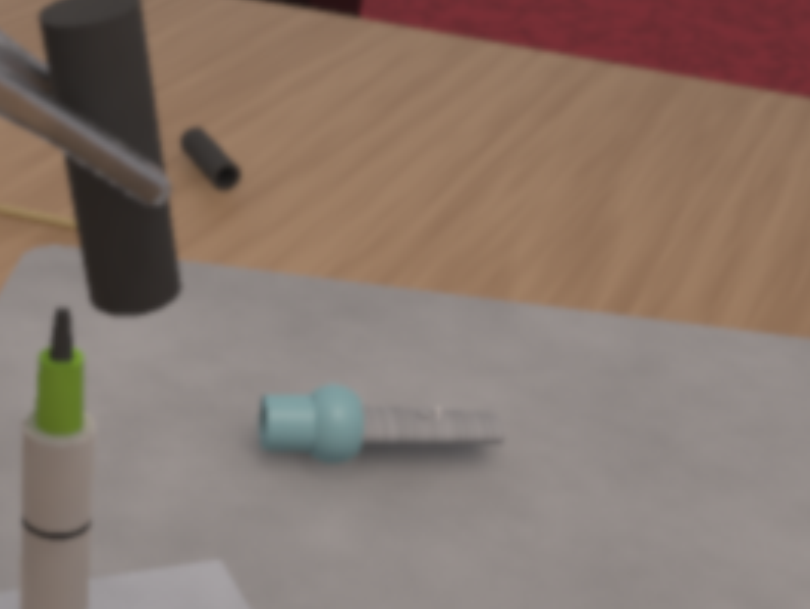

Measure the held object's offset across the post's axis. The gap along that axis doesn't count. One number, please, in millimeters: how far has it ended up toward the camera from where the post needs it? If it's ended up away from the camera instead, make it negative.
+22 mm
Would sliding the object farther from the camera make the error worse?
No
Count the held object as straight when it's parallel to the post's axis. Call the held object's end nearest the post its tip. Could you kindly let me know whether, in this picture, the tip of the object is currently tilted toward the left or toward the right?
The tip is tilted toward the right.
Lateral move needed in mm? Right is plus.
-11 mm
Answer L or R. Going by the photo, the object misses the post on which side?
R
